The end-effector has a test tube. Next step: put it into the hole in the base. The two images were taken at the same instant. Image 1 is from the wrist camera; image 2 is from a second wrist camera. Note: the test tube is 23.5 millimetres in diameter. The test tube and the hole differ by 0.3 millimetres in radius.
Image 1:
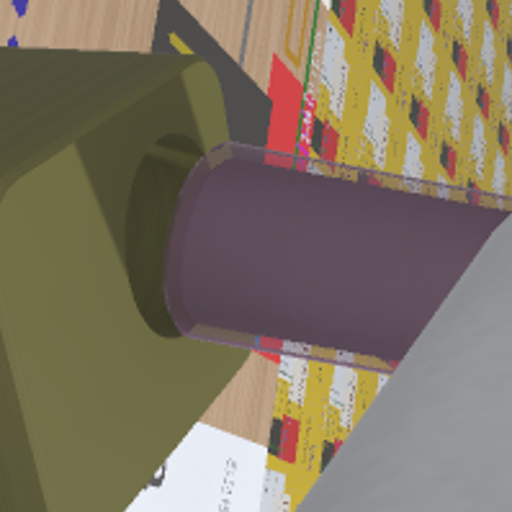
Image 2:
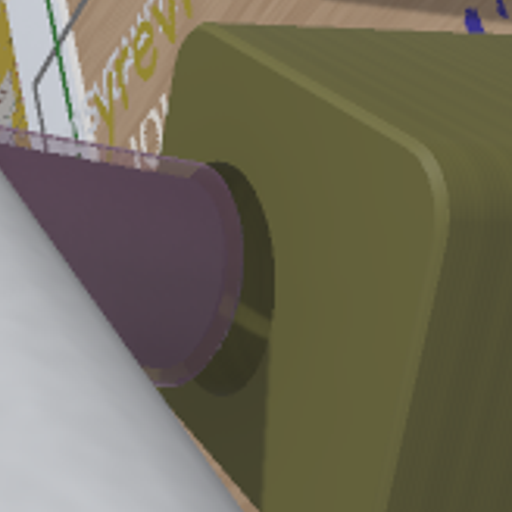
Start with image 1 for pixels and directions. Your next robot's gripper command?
Tilt the test tube's rear end 9° toward the top of the picture and 3° to the near side, pivoting on its leading end. Then guide it straight in.
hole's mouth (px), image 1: [177, 236]
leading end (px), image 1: [205, 238]
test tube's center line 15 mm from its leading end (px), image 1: [333, 262]
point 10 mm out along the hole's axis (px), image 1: [262, 239]
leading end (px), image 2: [185, 275]
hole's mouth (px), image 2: [216, 277]
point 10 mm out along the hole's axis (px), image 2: [120, 274]
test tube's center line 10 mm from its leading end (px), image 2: [93, 258]
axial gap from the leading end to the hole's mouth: 3 mm
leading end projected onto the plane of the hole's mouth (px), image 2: [216, 276]
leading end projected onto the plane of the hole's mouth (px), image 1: [177, 237]
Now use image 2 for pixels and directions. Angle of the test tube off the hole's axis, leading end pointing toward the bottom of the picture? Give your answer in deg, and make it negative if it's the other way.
8
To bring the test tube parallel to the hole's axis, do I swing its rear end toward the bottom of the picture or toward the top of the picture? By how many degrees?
8° down
